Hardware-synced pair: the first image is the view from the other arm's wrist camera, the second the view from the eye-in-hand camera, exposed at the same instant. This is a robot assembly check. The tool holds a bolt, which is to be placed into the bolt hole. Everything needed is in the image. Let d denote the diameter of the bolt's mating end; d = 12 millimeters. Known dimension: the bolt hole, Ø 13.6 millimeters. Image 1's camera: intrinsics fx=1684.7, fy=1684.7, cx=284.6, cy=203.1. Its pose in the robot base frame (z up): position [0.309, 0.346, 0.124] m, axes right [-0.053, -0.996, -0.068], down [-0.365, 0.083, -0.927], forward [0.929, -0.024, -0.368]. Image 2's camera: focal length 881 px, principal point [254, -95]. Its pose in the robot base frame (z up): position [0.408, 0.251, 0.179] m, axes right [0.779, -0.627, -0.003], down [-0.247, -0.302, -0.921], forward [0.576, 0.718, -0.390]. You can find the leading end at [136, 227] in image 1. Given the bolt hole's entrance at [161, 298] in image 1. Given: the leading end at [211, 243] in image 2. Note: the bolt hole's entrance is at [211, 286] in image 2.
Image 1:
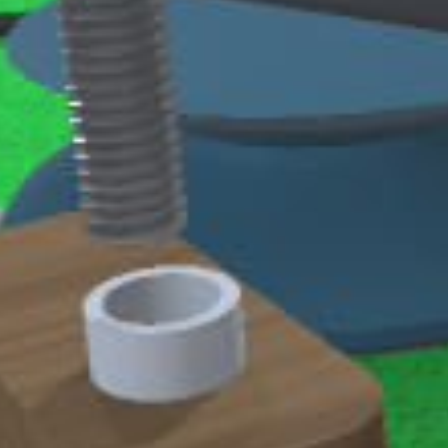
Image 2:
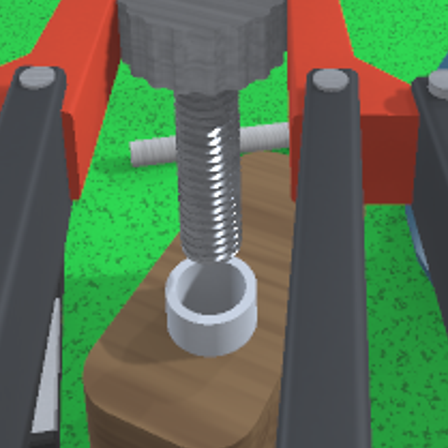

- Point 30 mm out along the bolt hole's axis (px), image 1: [134, 40]
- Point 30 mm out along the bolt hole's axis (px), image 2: [207, 161]
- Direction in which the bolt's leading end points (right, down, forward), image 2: [0.01, 0.92, 0.39]
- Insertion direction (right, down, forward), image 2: [0.00, 0.92, 0.39]
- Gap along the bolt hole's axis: 8.1 mm
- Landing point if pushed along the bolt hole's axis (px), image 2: [212, 275]
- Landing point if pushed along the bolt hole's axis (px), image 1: [143, 293]
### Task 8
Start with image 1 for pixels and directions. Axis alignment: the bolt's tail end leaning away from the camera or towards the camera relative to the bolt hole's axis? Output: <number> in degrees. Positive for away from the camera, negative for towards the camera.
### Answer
-0.1
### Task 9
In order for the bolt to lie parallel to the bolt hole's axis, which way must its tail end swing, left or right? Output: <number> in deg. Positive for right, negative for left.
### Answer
0.1
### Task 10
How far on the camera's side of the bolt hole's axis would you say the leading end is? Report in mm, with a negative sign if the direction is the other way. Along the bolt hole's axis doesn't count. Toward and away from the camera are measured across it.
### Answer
-2.0
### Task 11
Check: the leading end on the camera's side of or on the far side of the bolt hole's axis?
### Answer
Far side
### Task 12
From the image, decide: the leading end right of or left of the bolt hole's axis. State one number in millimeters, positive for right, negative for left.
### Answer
-2.0
